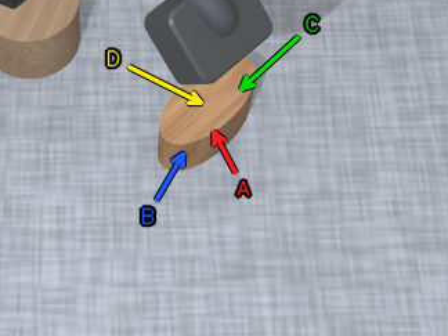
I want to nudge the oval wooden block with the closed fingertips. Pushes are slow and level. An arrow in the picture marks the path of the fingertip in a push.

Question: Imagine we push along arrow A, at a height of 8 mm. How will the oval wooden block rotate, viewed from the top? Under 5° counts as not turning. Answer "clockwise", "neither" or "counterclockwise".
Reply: neither
